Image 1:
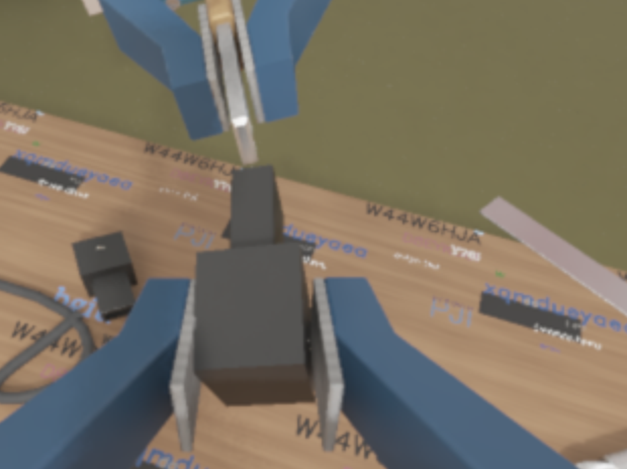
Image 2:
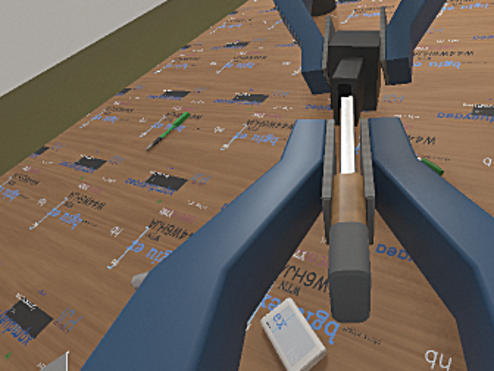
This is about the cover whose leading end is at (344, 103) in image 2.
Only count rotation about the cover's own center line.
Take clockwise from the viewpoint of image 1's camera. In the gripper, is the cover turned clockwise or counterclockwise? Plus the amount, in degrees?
10 deg counterclockwise
